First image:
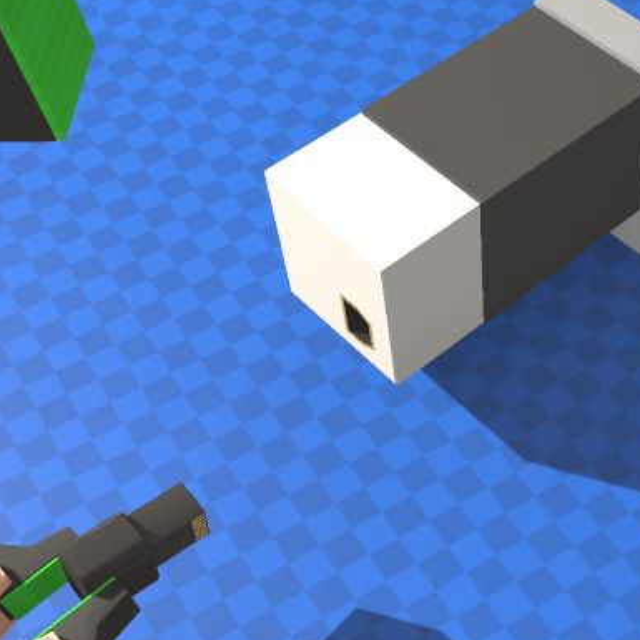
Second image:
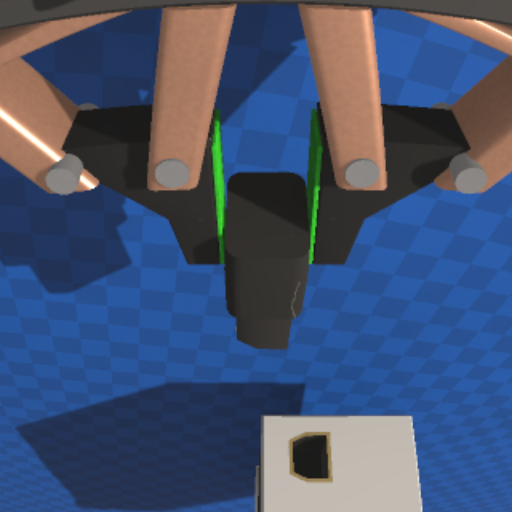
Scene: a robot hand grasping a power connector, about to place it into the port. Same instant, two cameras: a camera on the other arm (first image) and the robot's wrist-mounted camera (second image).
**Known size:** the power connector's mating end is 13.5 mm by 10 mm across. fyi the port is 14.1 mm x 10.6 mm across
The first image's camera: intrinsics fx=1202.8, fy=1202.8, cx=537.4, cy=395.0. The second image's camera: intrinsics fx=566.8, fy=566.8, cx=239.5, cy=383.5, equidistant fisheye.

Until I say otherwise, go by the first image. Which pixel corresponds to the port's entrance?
(358, 324)
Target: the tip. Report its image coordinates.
(196, 509)
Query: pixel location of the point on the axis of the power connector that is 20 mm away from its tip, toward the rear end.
(125, 554)
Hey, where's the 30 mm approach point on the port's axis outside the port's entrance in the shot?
(270, 385)
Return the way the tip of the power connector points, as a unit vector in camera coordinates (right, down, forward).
[0.72, -0.50, 0.49]
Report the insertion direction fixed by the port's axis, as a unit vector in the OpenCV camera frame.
[0.71, -0.56, 0.42]
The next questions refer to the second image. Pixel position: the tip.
(261, 320)
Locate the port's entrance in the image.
(310, 456)
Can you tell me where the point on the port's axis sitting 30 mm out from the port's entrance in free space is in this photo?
(321, 413)
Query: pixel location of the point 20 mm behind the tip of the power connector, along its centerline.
(264, 261)
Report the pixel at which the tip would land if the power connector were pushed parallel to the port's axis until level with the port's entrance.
(259, 446)
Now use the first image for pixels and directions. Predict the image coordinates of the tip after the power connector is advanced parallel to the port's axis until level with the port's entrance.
(395, 364)
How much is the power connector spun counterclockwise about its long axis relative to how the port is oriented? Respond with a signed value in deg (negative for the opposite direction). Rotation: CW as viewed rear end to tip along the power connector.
0
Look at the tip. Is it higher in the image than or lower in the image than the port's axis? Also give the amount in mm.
15 mm lower
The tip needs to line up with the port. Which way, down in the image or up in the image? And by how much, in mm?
15 mm up
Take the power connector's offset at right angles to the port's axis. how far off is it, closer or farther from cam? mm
closer, 6 mm
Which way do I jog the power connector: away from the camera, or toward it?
away
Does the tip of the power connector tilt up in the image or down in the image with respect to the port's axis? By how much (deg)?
4° down
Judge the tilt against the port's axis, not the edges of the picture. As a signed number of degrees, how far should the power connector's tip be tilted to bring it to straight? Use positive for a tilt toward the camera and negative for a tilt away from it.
+4°
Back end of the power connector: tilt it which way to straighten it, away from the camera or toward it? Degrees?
Away from the camera, 4°
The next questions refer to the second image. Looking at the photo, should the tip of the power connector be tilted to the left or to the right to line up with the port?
To the right.
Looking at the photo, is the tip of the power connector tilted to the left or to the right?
To the left.
